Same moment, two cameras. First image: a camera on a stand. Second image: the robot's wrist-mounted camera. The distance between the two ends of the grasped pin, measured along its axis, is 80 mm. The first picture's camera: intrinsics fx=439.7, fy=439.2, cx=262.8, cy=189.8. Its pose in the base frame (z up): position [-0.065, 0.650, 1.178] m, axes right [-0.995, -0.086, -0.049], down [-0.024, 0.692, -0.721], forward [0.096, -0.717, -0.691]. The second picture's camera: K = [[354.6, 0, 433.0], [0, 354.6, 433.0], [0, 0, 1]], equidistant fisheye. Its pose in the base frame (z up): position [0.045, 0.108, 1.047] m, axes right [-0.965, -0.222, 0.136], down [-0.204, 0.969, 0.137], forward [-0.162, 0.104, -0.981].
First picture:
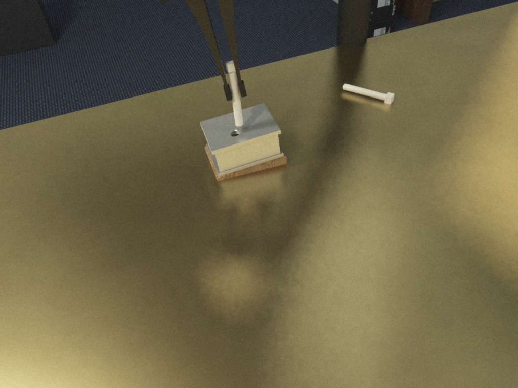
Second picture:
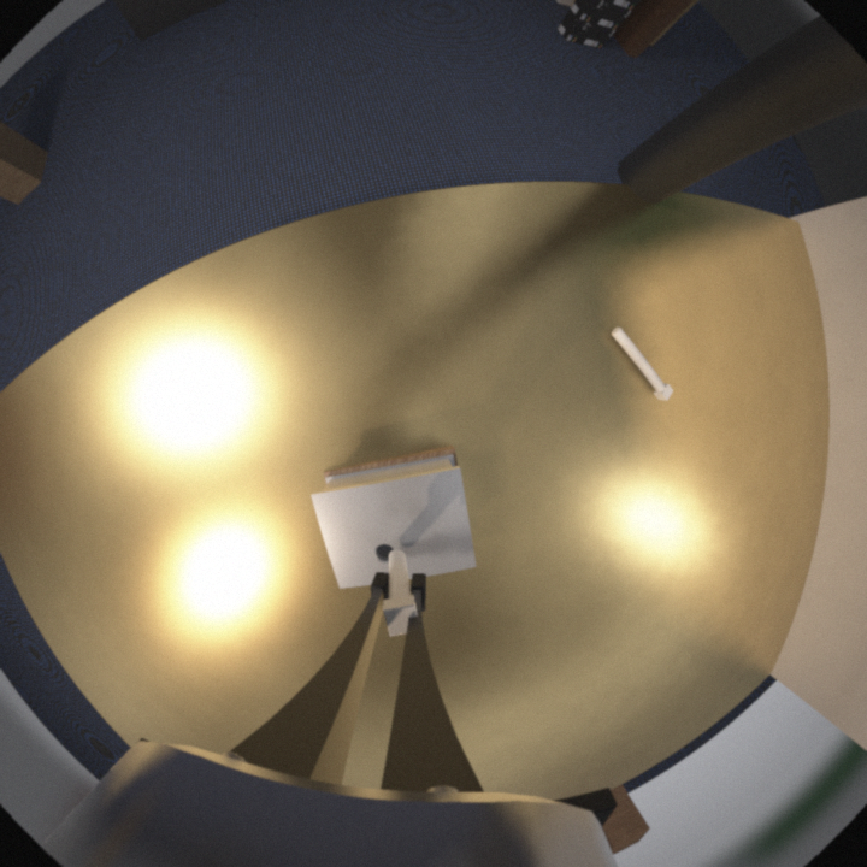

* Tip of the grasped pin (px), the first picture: (239, 125)
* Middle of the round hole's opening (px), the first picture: (234, 133)
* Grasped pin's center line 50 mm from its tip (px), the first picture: (234, 87)
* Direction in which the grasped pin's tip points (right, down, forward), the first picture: [0.08, 0.82, 0.56]
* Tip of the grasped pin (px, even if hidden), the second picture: (396, 556)
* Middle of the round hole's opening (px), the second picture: (384, 553)
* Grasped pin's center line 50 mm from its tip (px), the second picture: (399, 590)
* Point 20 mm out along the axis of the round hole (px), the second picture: (382, 569)
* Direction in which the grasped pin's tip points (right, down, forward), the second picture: [-0.12, 0.03, 0.99]
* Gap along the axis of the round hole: 0.86 cm
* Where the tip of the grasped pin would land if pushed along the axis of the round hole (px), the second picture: (397, 549)
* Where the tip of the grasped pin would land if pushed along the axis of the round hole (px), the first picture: (240, 130)
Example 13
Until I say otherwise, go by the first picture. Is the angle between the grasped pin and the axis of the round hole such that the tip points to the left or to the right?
Left
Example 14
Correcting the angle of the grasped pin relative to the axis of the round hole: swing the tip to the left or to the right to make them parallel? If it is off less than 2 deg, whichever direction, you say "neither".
Right
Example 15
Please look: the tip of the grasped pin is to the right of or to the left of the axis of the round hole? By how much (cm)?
Right, 0.78 cm
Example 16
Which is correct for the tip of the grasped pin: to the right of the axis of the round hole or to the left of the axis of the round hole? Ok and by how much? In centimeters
Right, 0.78 cm
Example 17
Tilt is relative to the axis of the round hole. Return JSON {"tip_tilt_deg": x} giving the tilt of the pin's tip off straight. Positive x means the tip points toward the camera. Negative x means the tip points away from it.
{"tip_tilt_deg": 10.2}
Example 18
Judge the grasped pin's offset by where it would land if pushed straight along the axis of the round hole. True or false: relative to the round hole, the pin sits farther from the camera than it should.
True
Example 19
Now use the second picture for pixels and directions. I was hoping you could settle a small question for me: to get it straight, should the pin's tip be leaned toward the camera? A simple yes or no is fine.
Yes
